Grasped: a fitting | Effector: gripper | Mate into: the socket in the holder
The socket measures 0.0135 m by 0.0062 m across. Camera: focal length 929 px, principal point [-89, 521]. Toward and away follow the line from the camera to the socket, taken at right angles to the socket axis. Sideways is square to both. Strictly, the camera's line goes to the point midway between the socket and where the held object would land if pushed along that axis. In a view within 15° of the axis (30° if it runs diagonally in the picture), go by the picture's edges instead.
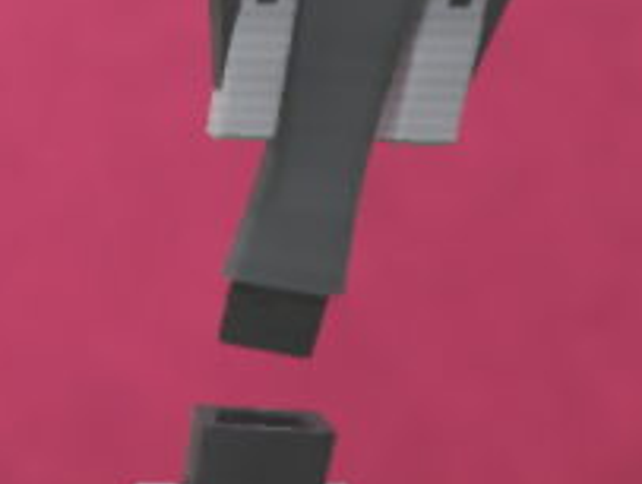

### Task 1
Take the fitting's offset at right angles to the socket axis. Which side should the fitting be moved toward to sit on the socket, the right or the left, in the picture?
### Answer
right

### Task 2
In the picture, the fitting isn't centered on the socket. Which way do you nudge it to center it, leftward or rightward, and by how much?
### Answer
Rightward, 1.4 mm

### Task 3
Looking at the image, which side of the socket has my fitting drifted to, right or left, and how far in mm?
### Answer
Left, 1.4 mm

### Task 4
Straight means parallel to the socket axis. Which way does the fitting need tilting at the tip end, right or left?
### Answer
Right

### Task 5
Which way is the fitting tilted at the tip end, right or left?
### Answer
Left

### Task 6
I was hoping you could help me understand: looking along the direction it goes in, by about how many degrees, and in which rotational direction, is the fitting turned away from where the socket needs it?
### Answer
17° clockwise

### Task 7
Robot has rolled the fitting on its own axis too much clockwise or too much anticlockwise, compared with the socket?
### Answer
clockwise

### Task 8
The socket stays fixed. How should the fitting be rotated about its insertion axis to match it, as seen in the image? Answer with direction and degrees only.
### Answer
counterclockwise 17 degrees

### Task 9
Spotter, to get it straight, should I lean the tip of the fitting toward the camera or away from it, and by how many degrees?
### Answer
Toward the camera, 8°

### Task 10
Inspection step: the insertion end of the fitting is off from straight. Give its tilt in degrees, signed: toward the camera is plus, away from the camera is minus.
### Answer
-8°

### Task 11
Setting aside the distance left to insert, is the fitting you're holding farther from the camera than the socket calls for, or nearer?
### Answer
Nearer

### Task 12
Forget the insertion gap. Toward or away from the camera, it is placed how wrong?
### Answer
Too much toward the camera

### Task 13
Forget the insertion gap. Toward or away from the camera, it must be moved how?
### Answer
Away from the camera
